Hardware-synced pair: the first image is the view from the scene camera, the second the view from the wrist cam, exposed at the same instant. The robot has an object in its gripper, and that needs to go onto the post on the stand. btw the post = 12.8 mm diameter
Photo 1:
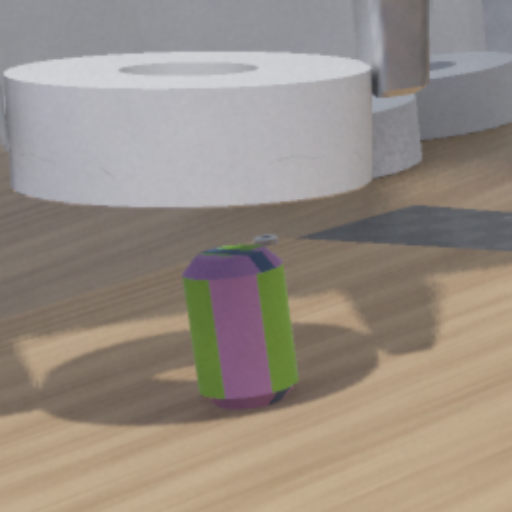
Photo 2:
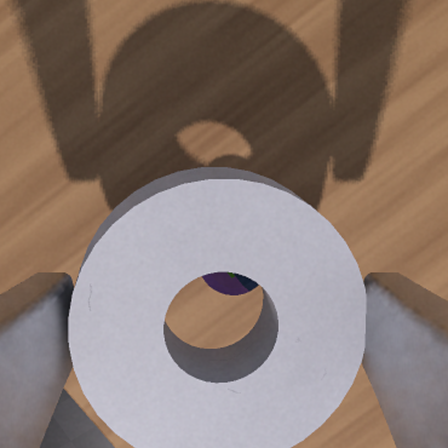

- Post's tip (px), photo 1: (230, 252)
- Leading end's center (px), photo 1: (192, 181)
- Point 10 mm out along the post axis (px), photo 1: (219, 172)
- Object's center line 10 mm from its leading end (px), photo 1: (189, 97)
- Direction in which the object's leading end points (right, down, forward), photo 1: [0.01, 0.94, 0.34]
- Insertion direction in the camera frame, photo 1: [0.12, 0.92, 0.36]
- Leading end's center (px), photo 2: (212, 299)
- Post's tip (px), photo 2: (233, 264)
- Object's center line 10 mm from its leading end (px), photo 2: (219, 320)
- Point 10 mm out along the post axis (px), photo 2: (235, 280)
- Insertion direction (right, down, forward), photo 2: [0.00, -0.15, 0.99]
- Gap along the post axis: 9.8 mm
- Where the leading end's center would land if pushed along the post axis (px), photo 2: (212, 282)
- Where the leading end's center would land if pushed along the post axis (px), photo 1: (203, 261)

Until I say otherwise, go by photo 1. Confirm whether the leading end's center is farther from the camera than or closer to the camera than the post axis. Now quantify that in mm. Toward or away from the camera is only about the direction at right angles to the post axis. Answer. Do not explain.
3.6 mm closer

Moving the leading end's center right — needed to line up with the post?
Yes

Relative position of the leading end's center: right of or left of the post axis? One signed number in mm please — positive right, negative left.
-3.4

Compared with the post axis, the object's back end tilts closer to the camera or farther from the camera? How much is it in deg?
1° farther

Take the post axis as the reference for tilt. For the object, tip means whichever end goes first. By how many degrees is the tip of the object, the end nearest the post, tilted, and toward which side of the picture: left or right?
6° to the left

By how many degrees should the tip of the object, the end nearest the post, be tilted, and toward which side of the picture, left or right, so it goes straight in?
6° to the right

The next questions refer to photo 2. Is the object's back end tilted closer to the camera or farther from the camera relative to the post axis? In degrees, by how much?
0°

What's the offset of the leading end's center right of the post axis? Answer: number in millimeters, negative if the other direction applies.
-3.8

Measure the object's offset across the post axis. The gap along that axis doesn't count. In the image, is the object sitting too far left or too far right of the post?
Left
